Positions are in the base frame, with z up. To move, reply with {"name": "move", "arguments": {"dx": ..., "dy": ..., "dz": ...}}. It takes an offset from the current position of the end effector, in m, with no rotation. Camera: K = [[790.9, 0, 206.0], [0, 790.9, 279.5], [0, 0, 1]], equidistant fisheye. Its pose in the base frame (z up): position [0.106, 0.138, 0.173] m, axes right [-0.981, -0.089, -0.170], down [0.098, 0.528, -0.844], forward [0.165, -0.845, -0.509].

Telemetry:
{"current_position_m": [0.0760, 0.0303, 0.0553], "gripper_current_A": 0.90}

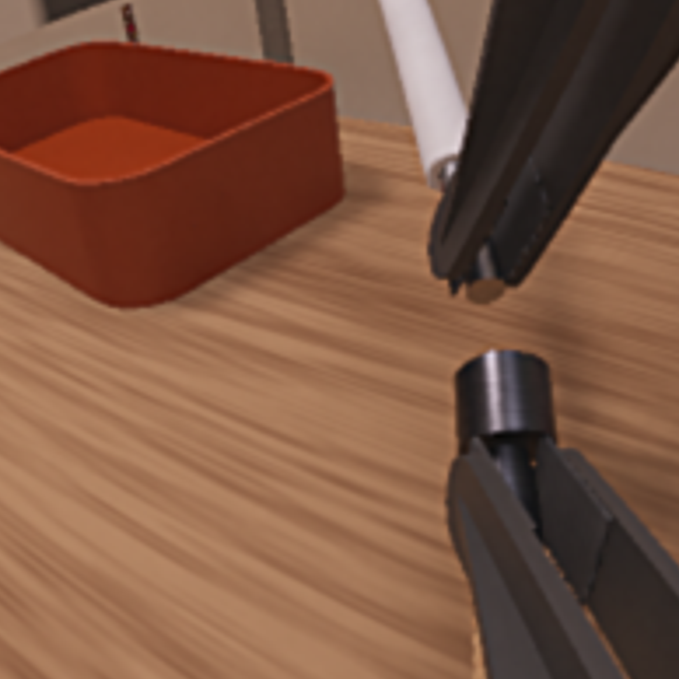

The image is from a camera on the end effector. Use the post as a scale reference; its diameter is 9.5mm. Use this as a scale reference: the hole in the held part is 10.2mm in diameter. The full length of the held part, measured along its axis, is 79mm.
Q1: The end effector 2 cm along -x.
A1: {"name": "move", "arguments": {"dx": -0.0200, "dy": 0.0000, "dz": 0.0000}}
